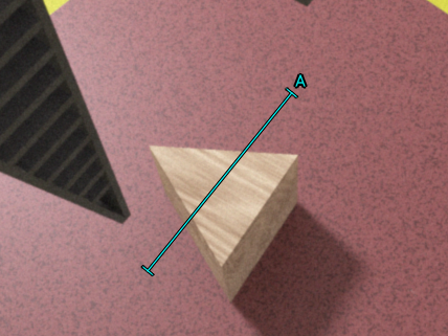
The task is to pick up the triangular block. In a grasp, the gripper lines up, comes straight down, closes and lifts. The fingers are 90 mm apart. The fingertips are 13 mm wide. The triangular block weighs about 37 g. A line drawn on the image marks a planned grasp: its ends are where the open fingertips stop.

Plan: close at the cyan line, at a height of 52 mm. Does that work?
No.
